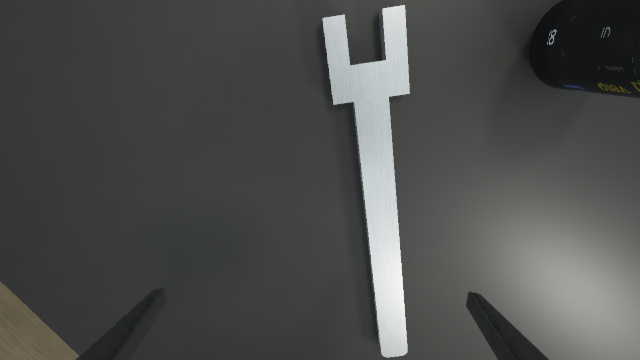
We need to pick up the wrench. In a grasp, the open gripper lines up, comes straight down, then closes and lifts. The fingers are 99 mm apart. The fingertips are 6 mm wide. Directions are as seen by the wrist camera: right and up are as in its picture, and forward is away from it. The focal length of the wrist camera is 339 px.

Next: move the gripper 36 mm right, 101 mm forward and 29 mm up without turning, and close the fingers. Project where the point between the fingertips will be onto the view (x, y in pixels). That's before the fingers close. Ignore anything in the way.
(375, 195)

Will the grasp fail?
No

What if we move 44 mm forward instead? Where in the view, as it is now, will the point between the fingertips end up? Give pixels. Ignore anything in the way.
(317, 263)
